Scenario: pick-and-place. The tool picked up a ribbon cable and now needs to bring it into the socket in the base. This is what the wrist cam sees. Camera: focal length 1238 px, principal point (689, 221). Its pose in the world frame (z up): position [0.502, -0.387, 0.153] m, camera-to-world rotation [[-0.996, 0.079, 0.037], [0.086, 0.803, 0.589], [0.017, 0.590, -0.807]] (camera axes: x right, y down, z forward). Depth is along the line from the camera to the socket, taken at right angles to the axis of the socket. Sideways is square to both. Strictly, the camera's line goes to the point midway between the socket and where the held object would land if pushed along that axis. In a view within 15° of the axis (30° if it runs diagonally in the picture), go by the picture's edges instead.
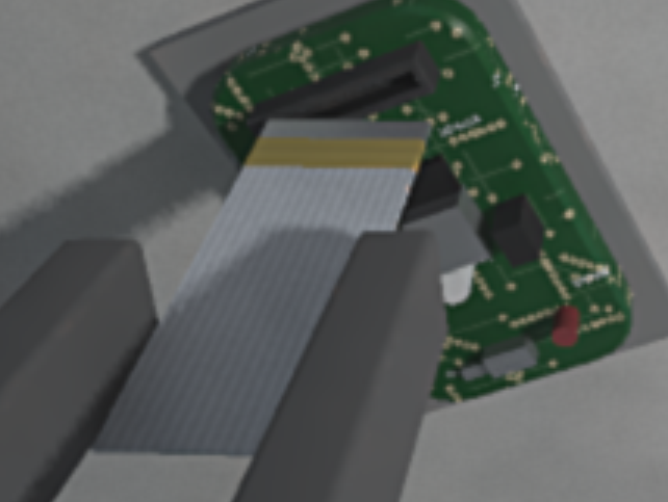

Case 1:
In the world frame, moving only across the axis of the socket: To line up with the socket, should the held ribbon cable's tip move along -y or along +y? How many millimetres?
-y, 0.8 mm
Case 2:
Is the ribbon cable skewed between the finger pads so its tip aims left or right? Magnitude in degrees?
right, 4.4°
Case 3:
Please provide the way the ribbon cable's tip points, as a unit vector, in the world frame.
[-0.06, -0.03, -1.00]
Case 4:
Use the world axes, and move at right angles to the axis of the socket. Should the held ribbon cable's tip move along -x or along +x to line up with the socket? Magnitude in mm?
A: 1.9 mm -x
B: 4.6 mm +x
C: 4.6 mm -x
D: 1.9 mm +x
D
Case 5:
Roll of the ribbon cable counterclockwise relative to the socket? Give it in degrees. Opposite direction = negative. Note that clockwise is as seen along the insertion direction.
-21.3
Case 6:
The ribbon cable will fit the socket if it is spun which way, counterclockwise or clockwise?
counterclockwise
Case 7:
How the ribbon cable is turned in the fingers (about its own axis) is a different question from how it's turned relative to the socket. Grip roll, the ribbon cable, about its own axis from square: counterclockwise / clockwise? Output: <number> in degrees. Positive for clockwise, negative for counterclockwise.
-0.1
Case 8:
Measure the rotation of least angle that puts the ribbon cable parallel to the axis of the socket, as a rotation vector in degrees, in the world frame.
[2, -3, 0]
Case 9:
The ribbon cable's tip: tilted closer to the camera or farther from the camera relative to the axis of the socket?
closer
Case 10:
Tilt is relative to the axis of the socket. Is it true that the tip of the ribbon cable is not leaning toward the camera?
No
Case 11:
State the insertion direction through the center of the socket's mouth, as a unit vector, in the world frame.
[0.00, 0.00, -1.00]
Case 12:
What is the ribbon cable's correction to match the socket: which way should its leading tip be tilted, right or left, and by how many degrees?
Left, 1.8 degrees
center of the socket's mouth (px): (339, 108)
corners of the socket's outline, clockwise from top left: (260, 129), (410, 72), (419, 87), (270, 143)
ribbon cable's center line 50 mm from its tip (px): (218, 415)
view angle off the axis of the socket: 33.9°
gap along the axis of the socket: 2.8 mm
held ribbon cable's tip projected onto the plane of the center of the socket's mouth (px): (354, 112)
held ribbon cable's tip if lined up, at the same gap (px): (334, 119)
